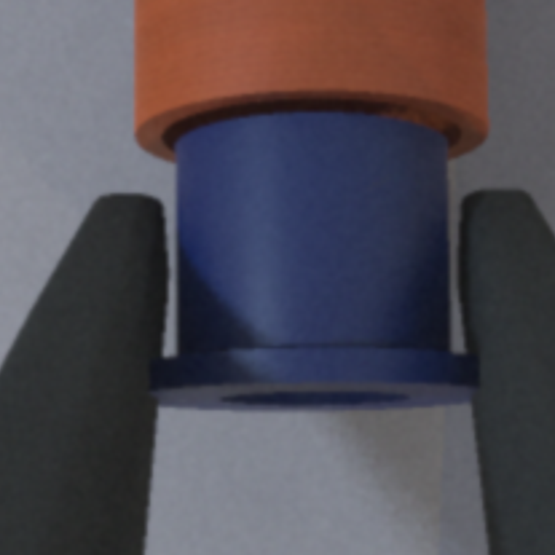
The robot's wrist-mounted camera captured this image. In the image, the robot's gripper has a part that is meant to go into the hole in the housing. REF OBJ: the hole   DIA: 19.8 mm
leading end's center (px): [311, 148]
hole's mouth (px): [311, 139]
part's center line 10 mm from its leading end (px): [313, 298]
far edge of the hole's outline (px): [311, 173]
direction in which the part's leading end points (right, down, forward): [-0.01, -0.99, 0.11]
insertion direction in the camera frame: [-0.01, -0.99, 0.11]
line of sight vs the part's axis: 76°
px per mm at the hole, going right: 15.1
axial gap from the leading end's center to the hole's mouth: 0.6 mm
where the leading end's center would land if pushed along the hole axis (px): [311, 139]
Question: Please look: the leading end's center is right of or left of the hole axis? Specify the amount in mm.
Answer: 0.0 mm
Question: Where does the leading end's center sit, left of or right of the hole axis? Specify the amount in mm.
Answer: 0.0 mm
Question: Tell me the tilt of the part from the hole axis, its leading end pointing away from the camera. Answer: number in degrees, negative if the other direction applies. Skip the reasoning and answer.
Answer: 0
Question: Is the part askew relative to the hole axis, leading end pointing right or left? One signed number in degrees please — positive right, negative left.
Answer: 0
